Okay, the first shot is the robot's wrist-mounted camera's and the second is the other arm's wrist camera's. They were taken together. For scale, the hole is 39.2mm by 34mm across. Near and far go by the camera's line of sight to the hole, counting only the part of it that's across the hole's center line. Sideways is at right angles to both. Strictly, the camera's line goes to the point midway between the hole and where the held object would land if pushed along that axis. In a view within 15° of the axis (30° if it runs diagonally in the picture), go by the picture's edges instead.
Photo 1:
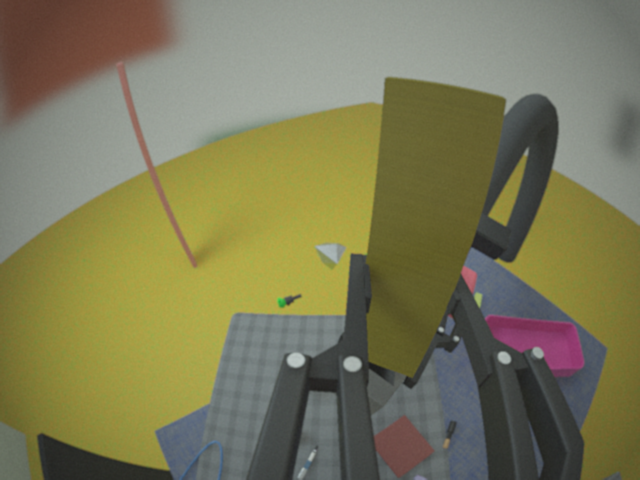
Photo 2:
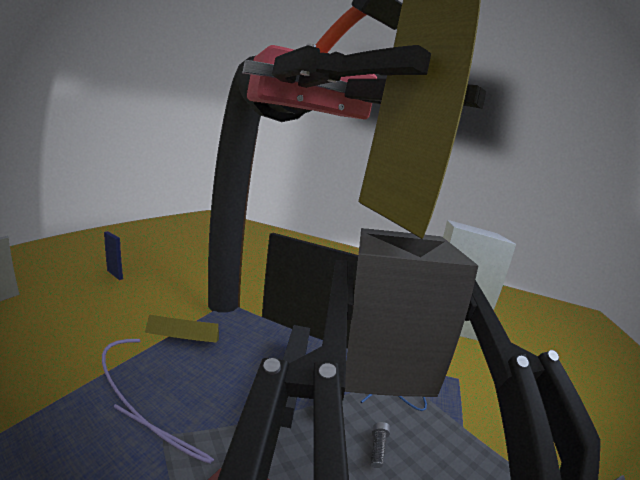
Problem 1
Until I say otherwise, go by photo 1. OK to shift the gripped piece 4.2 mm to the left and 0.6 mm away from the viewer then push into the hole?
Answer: Not yet. Swing the gripped piece's back end 7 degrees to the right and 11 degrees toward the viewer, pivoting on its leading end. Twist it 13 degrees clockwise, as seen from its back end. Then make that move, and push it straight in.
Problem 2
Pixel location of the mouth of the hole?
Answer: [379, 355]
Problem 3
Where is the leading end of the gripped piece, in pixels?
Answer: [387, 353]
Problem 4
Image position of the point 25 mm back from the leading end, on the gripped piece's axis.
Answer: [396, 326]
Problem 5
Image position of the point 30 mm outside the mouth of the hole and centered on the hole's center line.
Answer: [389, 335]
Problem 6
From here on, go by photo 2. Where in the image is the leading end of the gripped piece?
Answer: [403, 218]
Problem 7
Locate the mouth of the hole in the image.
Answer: [410, 242]
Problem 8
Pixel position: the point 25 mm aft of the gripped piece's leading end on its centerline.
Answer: [420, 162]
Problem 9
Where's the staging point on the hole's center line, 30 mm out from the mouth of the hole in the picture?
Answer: [418, 173]
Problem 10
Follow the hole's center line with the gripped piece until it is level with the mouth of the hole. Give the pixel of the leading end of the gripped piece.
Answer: [401, 241]
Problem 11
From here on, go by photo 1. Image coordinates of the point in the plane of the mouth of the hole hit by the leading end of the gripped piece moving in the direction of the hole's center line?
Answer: [384, 358]
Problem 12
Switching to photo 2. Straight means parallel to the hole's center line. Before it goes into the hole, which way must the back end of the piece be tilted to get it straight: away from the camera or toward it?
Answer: The back end must be tilted 8° away from the camera.
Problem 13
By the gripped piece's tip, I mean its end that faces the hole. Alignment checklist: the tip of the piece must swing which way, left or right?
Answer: right
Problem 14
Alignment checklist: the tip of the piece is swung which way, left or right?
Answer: left
